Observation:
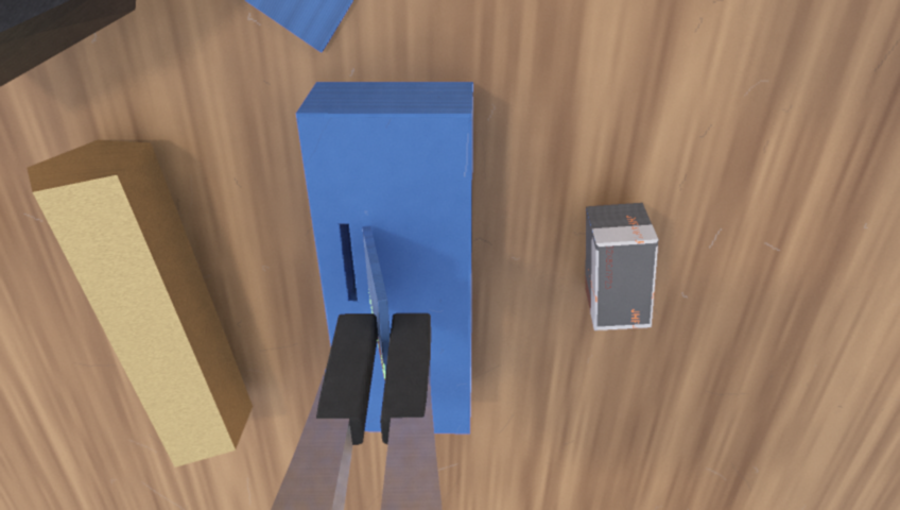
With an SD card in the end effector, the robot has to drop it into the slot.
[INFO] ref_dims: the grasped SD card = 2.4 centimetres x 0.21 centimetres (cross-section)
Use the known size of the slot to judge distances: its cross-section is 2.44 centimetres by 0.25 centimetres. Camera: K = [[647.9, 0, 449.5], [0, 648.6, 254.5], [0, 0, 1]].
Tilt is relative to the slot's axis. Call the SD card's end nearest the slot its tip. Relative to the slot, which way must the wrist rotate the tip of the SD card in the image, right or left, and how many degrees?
Right, 14 degrees
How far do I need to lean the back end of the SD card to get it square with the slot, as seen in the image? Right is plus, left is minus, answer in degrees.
-14°
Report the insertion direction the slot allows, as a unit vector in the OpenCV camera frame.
[0.04, -0.55, 0.83]
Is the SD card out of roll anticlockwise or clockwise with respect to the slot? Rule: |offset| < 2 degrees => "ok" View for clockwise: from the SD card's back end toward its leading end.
ok
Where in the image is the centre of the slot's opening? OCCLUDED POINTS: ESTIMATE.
[348, 264]
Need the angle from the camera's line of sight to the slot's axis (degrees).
36 degrees
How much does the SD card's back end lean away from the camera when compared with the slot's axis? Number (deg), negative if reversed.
-5
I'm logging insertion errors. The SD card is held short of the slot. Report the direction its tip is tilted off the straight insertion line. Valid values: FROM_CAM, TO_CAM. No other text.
FROM_CAM
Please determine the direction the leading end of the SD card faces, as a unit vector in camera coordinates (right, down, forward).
[-0.21, -0.53, 0.82]
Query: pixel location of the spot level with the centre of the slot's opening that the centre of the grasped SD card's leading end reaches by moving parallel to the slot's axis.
[370, 264]
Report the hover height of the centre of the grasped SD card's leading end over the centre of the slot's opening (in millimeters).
0.5 mm
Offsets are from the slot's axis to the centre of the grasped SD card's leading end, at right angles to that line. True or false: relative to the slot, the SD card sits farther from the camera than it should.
False
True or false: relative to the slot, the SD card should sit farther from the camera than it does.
True
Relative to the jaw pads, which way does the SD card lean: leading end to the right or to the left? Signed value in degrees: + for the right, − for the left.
-12
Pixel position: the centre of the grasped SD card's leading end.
[370, 265]
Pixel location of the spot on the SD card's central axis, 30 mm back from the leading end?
[385, 338]
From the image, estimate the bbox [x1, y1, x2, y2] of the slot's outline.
[339, 224, 357, 301]
